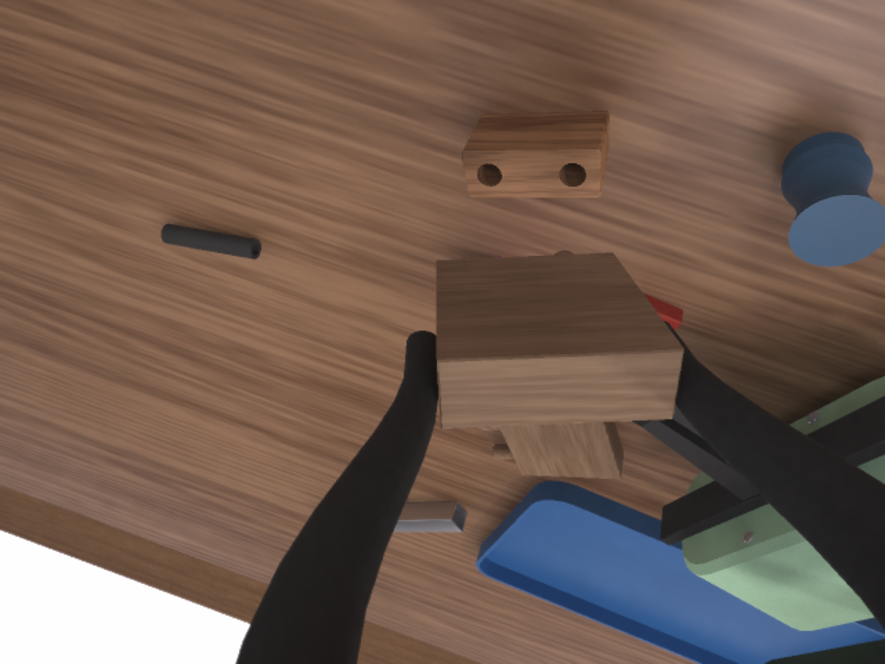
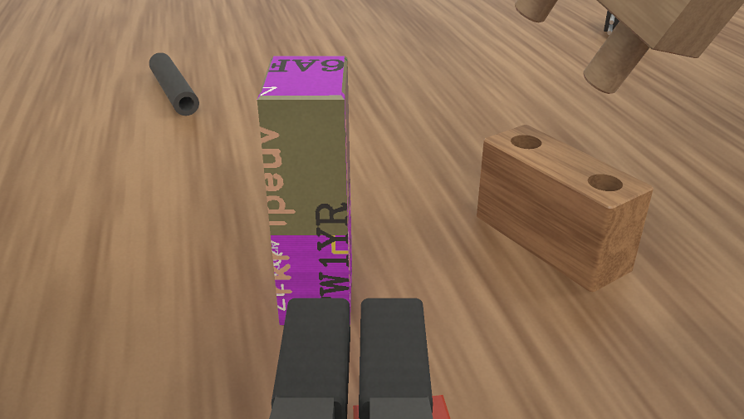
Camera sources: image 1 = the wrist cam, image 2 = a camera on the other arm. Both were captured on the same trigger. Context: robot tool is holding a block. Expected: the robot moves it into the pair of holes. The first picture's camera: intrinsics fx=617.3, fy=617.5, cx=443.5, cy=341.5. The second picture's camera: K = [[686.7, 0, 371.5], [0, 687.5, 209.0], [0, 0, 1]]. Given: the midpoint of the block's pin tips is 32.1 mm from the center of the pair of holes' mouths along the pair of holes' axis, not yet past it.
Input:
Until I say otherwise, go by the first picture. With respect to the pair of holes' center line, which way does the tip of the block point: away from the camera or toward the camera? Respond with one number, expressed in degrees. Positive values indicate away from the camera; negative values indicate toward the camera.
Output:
22.4
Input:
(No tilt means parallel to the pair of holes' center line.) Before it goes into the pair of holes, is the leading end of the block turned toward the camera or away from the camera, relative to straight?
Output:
away
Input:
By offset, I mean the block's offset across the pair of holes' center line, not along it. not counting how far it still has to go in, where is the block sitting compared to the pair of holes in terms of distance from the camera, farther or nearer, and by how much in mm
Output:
farther, 8 mm
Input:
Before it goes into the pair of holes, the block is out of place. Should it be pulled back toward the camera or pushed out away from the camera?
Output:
Pulled back
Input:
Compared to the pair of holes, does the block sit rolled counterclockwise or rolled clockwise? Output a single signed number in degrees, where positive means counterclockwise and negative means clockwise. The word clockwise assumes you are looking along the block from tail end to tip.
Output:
-4.9
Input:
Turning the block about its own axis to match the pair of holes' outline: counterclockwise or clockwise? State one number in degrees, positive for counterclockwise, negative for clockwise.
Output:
4.9
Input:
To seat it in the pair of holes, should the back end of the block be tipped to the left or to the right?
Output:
left
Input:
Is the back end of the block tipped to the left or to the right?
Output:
right
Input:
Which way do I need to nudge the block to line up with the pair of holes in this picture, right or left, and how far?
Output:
Left, 5 mm
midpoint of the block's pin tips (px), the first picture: (517, 264)
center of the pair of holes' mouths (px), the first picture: (530, 175)
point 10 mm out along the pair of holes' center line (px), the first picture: (523, 192)
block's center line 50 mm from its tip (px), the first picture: (544, 348)
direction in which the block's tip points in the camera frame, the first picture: [-0.01, -0.47, 0.88]
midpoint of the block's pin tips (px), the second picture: (561, 47)
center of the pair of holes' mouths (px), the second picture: (563, 161)
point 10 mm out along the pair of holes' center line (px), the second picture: (569, 125)
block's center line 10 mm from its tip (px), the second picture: (588, 7)
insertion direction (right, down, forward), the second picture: [0.00, 0.84, 0.54]
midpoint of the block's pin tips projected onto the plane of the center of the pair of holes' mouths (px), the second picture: (542, 174)
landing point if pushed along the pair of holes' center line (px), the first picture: (537, 201)
